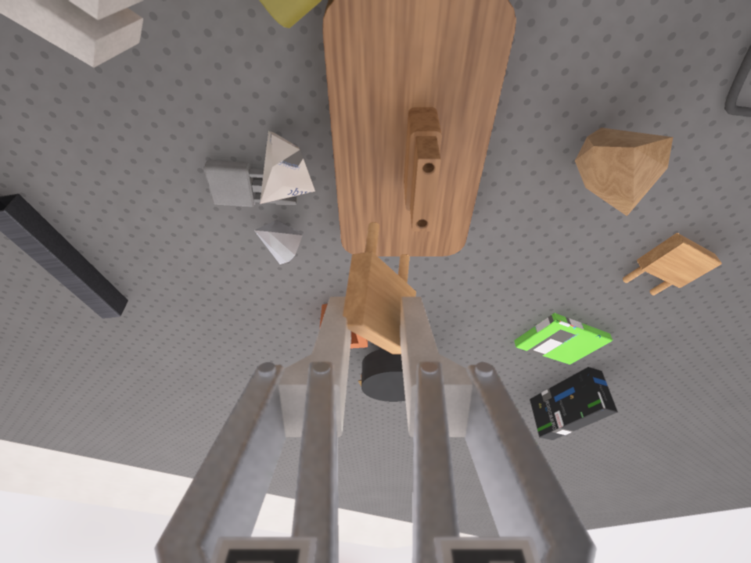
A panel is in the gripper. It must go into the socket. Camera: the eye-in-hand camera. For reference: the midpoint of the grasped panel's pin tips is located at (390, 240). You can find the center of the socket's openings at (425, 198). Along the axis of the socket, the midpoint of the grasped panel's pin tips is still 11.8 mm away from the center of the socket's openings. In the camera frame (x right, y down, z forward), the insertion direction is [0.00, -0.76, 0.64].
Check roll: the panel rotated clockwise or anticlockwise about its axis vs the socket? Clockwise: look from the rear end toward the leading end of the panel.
anticlockwise

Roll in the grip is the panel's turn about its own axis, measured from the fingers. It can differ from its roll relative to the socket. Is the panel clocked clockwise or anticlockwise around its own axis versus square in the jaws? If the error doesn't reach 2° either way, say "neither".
anticlockwise

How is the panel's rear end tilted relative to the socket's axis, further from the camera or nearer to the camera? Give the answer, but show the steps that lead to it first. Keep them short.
If it were straight, the panel would be seen about 44° from end-on
It's seen about 62° from end-on
Its rear end leans 62 - 44 = 18° further from the camera, so its leading end points nearer to the camera
So: further

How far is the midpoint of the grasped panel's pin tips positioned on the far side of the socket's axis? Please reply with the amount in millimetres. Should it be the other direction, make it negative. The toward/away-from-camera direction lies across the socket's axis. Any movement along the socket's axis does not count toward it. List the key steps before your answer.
Leading end at (390, 240), socket at (425, 198)
Gap along the axis ≈ 11.8 mm
Pushed straight in, it lands at (389, 221)
Its miss has a component of 20.2 px further from the camera
Scale that way ≈ 1.84 px/mm
Offset = 20.2 / 1.84 = 11.0 mm
So: 11.0

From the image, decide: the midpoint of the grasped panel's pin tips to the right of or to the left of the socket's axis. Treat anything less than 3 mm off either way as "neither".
left

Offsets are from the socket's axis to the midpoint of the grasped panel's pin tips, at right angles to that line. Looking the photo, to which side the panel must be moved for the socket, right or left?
Right

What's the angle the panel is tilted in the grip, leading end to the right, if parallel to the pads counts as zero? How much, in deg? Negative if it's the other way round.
7

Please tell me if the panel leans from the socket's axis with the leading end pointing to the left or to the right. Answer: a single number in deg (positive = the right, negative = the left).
9

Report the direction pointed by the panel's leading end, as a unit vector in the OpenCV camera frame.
[0.12, -0.92, 0.38]

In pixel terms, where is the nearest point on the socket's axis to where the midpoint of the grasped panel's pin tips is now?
(427, 217)

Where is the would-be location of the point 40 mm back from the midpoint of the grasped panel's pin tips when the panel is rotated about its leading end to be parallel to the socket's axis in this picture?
(393, 320)

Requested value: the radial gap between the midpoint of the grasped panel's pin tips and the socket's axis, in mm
18.9 mm
